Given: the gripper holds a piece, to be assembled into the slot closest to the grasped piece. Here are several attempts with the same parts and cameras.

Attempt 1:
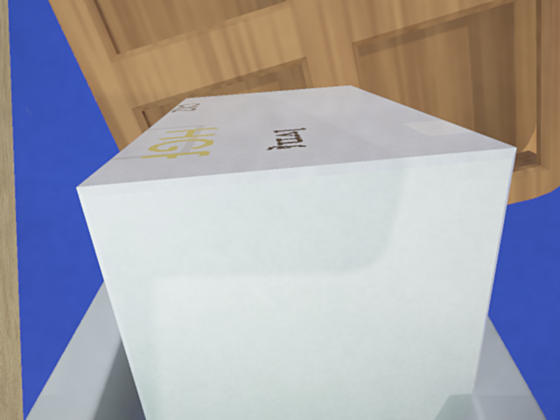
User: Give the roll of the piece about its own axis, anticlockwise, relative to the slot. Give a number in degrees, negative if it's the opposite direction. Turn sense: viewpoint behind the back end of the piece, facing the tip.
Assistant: -12

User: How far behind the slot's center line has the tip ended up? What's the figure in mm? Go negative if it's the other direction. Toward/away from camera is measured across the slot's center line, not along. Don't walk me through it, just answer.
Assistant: -6.1
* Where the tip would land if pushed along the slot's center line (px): [276, 157]
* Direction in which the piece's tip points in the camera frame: [-0.09, -0.39, 0.92]

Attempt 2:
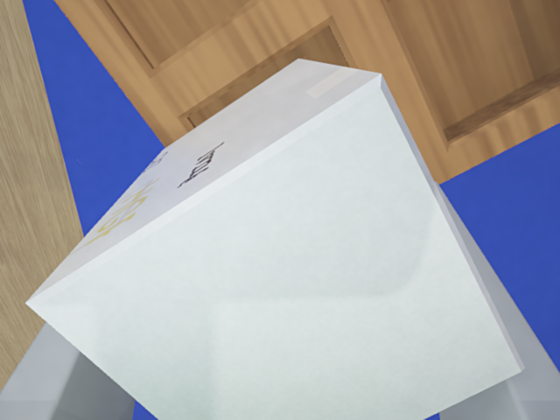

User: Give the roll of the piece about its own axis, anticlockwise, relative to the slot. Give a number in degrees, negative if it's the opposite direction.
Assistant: +1

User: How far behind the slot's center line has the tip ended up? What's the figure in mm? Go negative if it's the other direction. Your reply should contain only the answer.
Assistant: +3.6
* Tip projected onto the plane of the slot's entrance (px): [274, 156]
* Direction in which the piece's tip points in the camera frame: [-0.08, -0.39, 0.92]

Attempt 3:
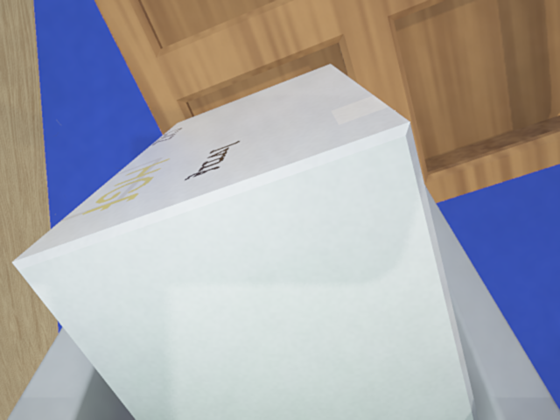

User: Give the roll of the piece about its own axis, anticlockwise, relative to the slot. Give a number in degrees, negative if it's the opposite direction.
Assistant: 0

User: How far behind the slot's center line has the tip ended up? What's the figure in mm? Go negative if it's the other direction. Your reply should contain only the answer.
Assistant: +0.2
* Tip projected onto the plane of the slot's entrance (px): [281, 150]
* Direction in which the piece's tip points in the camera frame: [0.00, -0.43, 0.90]

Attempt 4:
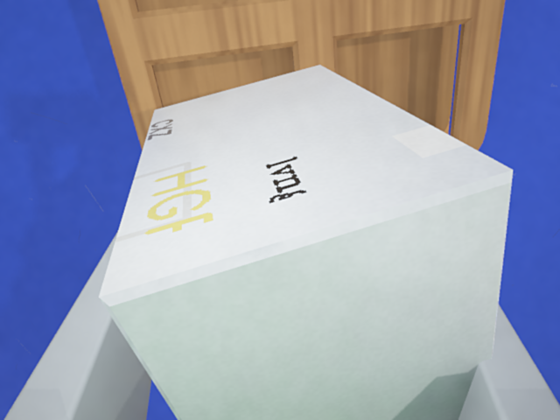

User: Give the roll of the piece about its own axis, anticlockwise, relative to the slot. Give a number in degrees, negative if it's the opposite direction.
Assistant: +7

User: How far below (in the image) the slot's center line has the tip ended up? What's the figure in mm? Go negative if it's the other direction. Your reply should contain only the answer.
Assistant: -1.0
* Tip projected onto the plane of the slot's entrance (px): [246, 123]
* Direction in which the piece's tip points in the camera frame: [-0.21, -0.48, 0.85]
